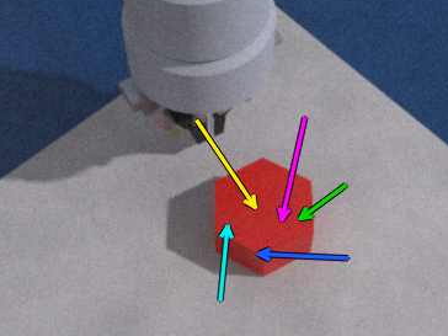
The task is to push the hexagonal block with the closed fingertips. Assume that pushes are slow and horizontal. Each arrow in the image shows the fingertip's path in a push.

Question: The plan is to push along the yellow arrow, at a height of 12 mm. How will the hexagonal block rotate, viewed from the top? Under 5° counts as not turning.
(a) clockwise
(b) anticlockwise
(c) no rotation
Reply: c
